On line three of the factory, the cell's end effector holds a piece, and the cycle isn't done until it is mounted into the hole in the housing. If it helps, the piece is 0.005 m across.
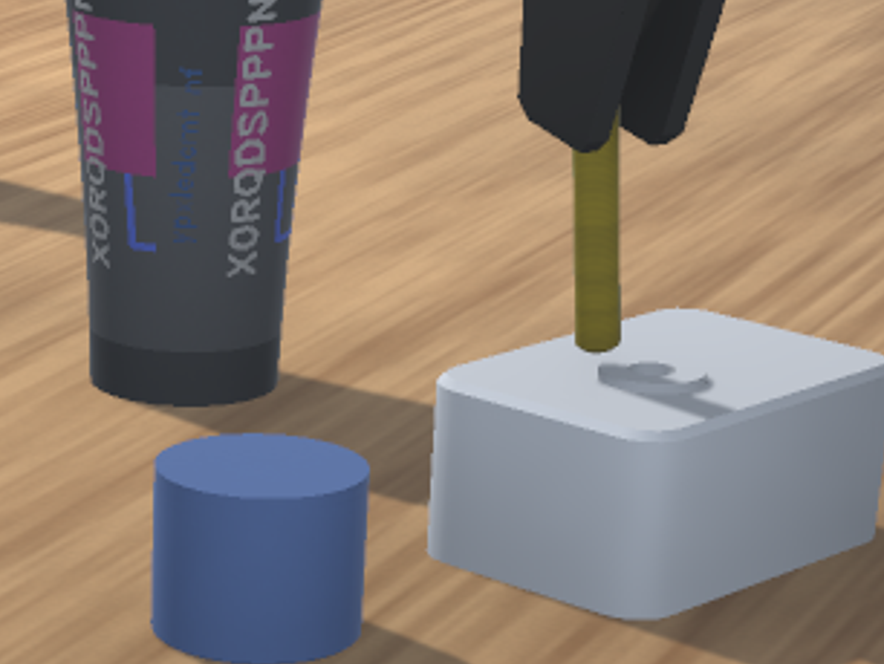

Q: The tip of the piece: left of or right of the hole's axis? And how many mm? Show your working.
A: Tip at [598, 347], hole at [652, 368]
Gap along the axis ≈ 2.0 mm
Pushed straight in, it lands at [596, 364]
Its miss has a component of 56.1 px left
Scale that way ≈ 9.06 px/mm
Offset = 56.1 / 9.06 = 6.2 mm
Final answer: 6.2 mm left

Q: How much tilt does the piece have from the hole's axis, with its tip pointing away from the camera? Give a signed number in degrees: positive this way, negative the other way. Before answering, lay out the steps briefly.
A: Tip at [598, 347]
20 mm back along its center line: [596, 169]
If it were straight, that would be at [612, 166]
The difference has a component of 3.0 px towards the camera
At about 2.01 px/mm, that's 3.0 / 2.01 = 1.5 mm
Its rear end leans asin(1.5 / 20) = 4° that way, so its tip points away from the camera
Final answer: 4

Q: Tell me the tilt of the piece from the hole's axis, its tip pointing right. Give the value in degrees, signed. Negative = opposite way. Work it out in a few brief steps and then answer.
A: Tip at [598, 347]
20 mm back along its center line: [596, 169]
If it were straight, that would be at [612, 166]
The difference has a component of 16.4 px left
At about 9.3 px/mm, that's 16.4 / 9.3 = 1.8 mm
Its rear end leans asin(1.8 / 20) = 5° that way, so its tip points right
Final answer: 5
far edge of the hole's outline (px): [652, 362]
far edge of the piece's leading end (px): [598, 341]
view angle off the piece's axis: 71°
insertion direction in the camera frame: [-0.02, 0.89, 0.45]
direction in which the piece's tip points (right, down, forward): [0.08, 0.86, 0.50]
